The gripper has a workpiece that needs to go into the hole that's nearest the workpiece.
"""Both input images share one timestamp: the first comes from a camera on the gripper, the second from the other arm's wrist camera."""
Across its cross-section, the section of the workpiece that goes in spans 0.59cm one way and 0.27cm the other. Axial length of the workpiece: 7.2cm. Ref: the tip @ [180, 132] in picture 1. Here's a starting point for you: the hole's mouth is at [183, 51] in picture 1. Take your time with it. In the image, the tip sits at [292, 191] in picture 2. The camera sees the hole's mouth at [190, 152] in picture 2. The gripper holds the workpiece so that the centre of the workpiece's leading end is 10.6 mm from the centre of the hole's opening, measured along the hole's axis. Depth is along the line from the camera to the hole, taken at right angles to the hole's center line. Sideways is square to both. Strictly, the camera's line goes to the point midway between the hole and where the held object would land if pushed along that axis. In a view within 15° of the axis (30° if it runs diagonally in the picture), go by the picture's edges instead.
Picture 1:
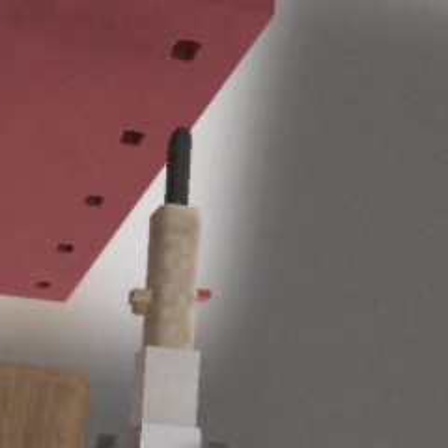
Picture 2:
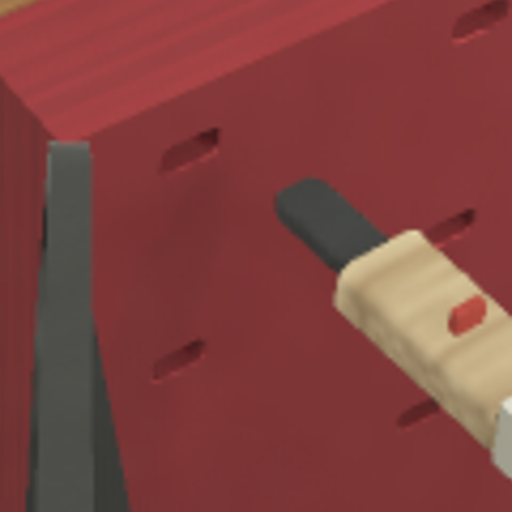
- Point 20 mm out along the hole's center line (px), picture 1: [175, 181]
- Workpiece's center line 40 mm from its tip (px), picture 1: [164, 395]
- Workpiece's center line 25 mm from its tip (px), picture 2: [466, 352]
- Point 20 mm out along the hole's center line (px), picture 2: [311, 281]
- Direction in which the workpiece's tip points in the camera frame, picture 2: [-0.55, -0.57, 0.61]
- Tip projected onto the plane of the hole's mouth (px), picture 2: [229, 125]
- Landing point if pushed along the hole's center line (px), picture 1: [184, 66]

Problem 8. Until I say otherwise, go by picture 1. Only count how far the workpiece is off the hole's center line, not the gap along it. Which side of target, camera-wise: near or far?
Far.

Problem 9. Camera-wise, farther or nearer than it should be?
Farther

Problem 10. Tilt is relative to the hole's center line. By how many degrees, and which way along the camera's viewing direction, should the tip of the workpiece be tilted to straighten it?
3° away from the camera

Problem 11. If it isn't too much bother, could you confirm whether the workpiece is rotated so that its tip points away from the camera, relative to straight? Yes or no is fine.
No
